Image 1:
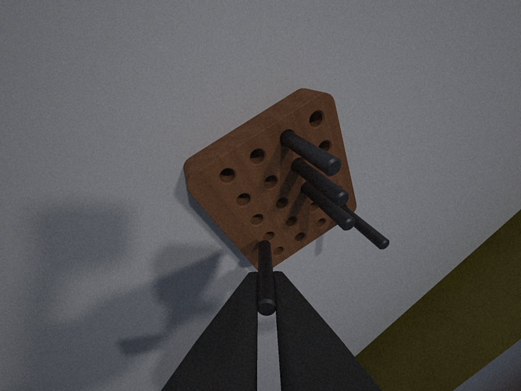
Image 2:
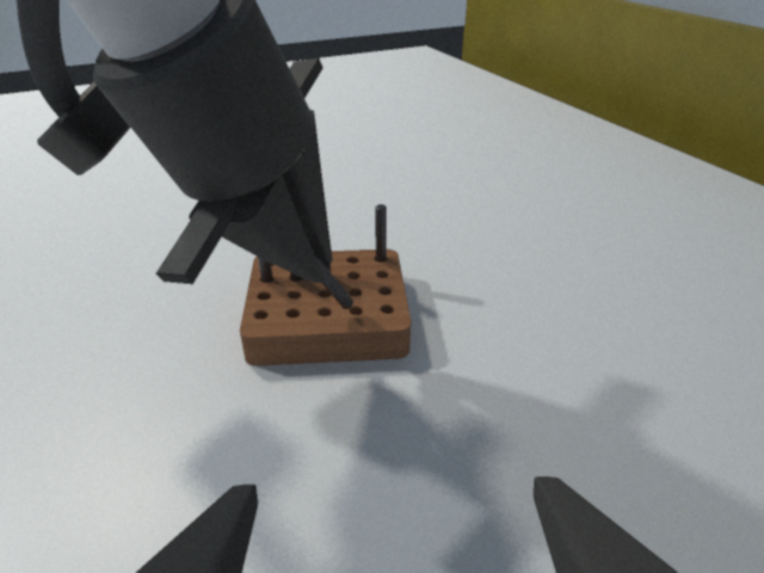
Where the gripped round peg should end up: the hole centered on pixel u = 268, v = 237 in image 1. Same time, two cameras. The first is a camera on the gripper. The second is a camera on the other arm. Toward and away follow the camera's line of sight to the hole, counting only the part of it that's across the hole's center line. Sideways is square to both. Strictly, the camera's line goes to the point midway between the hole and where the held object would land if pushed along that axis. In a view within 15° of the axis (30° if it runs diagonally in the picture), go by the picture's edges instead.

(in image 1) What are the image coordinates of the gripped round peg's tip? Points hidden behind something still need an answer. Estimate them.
[264, 245]

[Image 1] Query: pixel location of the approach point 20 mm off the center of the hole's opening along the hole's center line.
[282, 258]

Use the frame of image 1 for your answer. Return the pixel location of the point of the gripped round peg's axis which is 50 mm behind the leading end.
[266, 298]

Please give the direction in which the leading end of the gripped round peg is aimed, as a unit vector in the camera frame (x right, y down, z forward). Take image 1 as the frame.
[0.01, -0.22, 0.98]

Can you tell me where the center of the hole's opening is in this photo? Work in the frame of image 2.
[356, 310]

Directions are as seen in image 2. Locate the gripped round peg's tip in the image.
[348, 305]

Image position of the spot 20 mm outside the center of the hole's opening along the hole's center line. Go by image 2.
[355, 282]

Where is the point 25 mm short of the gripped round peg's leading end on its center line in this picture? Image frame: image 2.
[326, 278]

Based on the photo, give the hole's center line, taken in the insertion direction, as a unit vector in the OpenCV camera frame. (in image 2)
[0.00, 0.82, 0.58]

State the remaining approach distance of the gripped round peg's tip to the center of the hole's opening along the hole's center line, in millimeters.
7.6 mm

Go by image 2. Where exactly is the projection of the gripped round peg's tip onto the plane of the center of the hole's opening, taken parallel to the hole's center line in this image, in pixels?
[348, 315]

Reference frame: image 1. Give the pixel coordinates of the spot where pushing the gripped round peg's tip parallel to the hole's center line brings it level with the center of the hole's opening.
[260, 237]

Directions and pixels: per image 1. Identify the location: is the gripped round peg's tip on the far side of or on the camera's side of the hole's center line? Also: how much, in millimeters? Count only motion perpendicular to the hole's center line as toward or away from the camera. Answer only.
Camera's side, 4.4 mm

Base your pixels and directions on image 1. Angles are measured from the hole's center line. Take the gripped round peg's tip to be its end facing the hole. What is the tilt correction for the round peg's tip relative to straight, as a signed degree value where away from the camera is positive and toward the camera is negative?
-27°

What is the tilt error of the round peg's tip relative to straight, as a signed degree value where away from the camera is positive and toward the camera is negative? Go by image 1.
+27°

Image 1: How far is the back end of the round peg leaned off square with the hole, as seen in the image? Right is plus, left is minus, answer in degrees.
-11°

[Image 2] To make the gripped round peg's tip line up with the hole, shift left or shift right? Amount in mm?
Right, 4.6 mm

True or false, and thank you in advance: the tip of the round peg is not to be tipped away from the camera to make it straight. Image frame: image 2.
True

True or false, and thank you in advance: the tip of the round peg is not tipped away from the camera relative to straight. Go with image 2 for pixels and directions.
False
